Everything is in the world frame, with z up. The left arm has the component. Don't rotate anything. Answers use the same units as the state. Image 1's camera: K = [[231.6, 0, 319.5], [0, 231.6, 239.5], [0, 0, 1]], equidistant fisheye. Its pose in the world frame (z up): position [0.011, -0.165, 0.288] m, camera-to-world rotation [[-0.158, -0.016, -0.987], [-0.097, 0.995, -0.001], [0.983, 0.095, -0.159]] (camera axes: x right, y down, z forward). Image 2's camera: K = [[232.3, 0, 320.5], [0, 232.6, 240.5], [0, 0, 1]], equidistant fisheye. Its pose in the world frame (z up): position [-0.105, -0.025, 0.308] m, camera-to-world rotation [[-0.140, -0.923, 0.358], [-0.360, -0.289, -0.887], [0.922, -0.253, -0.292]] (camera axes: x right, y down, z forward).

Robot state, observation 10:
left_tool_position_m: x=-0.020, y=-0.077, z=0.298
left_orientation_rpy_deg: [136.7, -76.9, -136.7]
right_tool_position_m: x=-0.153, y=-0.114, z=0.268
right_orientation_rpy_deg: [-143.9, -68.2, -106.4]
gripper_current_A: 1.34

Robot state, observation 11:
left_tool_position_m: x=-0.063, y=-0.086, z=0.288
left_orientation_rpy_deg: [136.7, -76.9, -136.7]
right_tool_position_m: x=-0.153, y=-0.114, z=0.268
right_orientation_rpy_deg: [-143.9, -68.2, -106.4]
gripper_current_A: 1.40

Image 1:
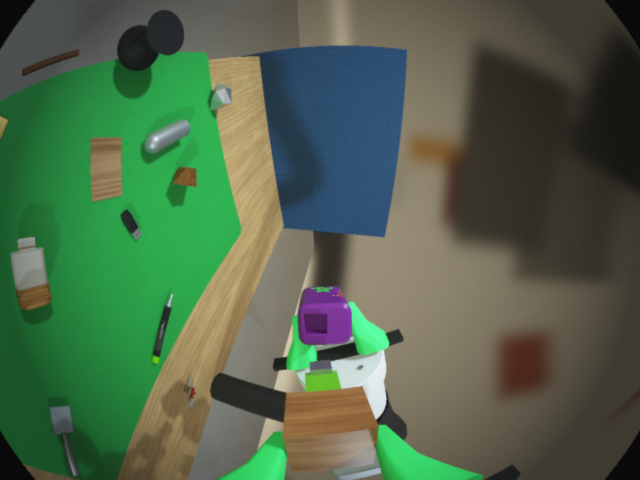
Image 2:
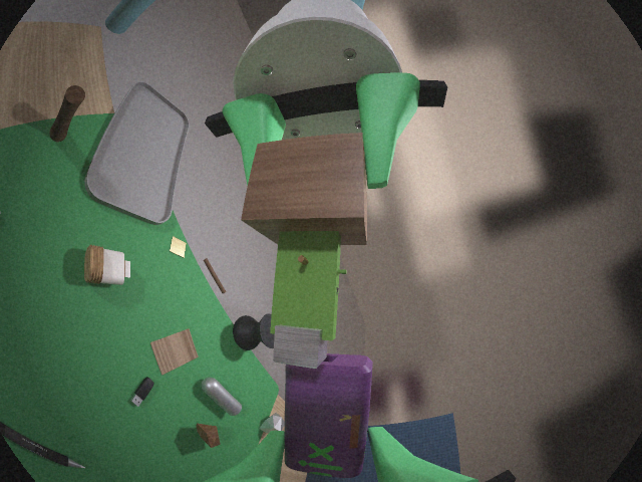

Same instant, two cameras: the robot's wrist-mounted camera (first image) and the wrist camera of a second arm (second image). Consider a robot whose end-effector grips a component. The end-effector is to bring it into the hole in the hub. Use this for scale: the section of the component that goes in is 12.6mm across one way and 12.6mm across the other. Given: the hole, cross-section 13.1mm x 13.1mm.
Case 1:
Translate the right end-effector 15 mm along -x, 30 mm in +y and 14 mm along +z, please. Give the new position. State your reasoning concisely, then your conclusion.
Now at x=-0.153, y=-0.114, z=0.268
Move by x=-0.015, y=0.030, z=0.014
x: -0.153 - 0.015 = -0.168
y: -0.114 + 0.030 = -0.084
z: 0.268 + 0.014 = 0.282
Answer: x=-0.168, y=-0.084, z=0.282
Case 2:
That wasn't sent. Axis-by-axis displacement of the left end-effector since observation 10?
x=-0.043, y=-0.009, z=-0.010
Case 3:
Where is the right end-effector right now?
x=-0.153, y=-0.114, z=0.268
